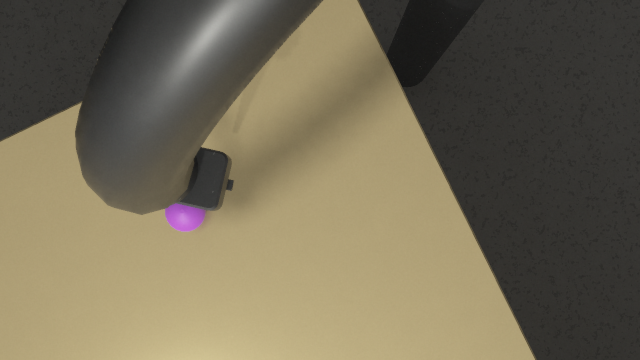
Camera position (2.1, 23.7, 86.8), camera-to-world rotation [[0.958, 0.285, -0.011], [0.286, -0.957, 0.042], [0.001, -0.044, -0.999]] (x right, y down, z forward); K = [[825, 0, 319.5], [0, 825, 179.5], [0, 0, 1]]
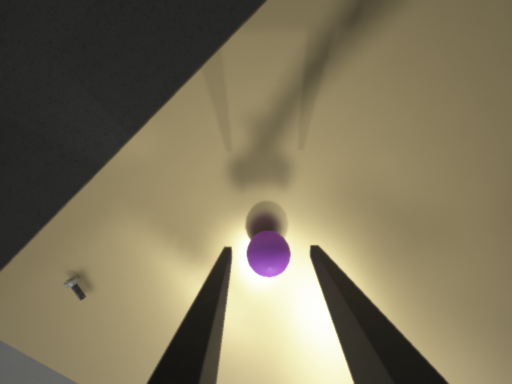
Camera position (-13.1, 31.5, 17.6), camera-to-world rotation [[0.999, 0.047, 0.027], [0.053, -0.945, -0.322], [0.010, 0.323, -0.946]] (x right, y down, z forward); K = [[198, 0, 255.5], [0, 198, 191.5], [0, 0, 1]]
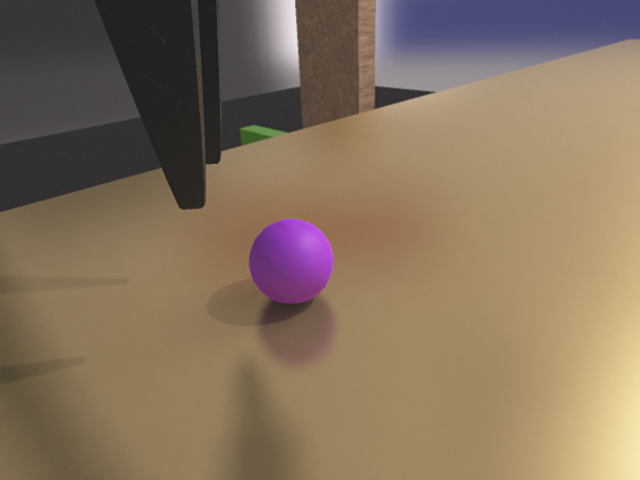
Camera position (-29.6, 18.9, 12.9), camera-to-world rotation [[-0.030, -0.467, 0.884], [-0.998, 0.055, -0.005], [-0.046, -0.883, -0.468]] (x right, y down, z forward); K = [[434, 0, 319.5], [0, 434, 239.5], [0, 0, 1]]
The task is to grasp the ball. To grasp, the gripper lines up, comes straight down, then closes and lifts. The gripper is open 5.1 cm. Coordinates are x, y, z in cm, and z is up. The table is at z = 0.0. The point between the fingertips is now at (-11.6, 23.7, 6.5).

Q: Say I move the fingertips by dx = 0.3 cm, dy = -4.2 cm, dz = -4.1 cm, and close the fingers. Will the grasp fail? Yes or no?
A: No

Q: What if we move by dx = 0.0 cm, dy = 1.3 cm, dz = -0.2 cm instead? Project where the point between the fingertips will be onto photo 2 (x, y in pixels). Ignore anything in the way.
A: (272, 230)

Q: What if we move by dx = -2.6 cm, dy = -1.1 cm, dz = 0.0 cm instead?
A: (230, 263)

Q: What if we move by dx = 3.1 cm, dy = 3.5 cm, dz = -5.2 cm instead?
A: (305, 180)

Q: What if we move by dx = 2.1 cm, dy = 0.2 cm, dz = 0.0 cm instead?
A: (302, 249)
